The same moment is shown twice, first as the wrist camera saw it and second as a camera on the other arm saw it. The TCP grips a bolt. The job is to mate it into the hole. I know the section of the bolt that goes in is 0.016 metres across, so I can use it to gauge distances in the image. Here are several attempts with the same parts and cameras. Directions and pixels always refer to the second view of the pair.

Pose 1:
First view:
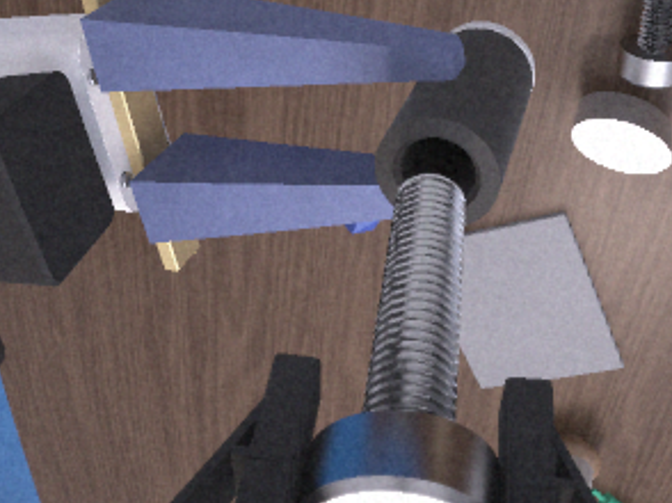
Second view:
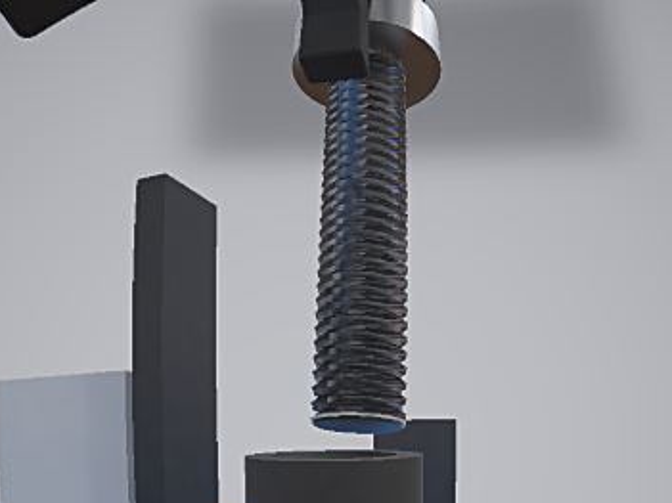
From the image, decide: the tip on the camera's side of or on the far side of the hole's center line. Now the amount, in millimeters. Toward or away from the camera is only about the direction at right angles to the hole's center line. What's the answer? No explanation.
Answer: 0.7 mm to the camera's side
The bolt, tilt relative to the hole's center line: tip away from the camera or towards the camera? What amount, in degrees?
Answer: 10° towards
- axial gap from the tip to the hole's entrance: 4.5 mm

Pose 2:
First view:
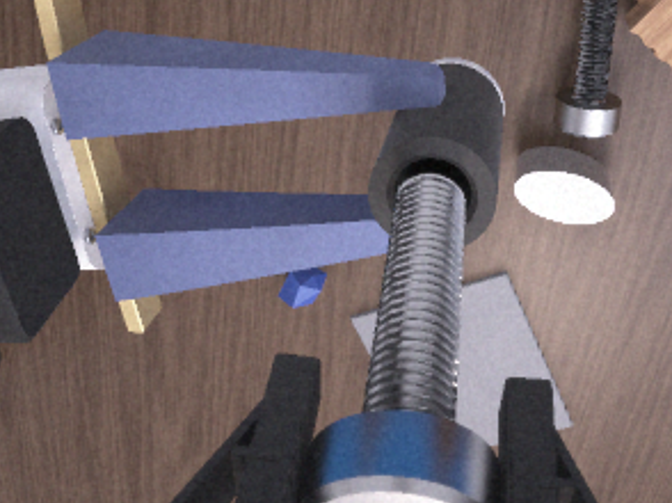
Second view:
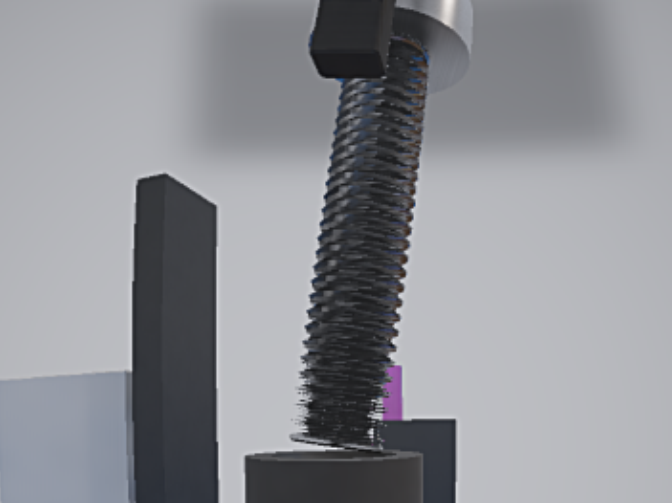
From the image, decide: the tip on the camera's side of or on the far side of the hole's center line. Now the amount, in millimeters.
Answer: 0.3 mm to the camera's side
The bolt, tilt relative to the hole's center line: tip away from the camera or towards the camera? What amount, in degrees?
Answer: 2° towards
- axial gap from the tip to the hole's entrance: 1.3 mm

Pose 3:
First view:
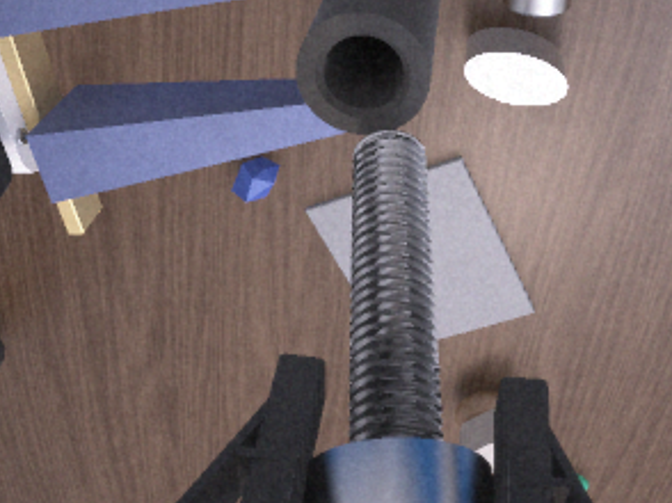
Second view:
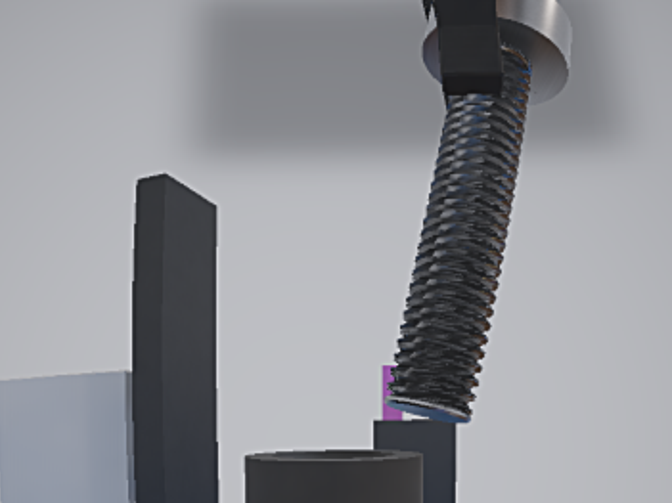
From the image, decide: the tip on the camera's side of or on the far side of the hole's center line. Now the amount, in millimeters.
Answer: 5.1 mm to the far side
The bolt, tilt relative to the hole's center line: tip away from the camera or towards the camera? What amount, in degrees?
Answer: 5° towards
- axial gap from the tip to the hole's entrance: 6.6 mm

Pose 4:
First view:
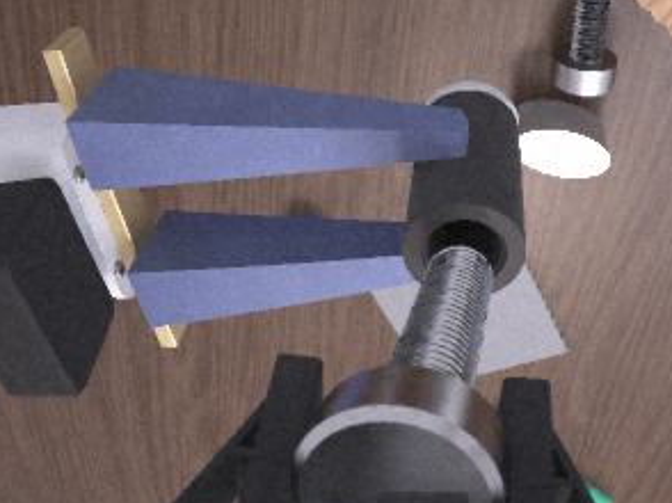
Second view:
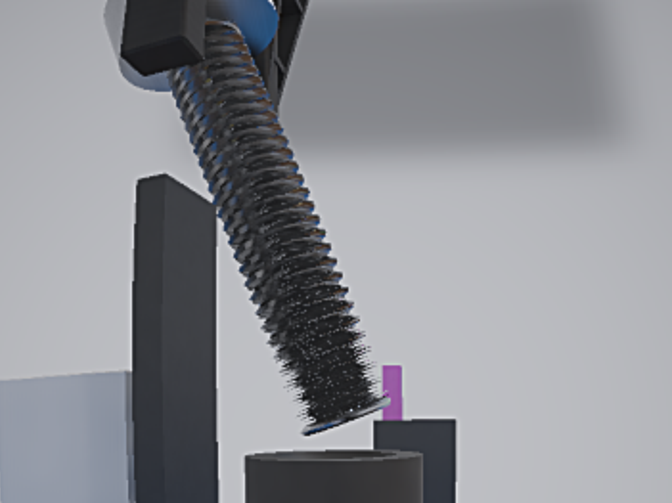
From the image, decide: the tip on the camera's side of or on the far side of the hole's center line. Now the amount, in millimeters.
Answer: 1.0 mm to the camera's side
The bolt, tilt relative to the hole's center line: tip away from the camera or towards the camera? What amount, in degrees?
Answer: 2° away
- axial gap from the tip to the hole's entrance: 5.6 mm
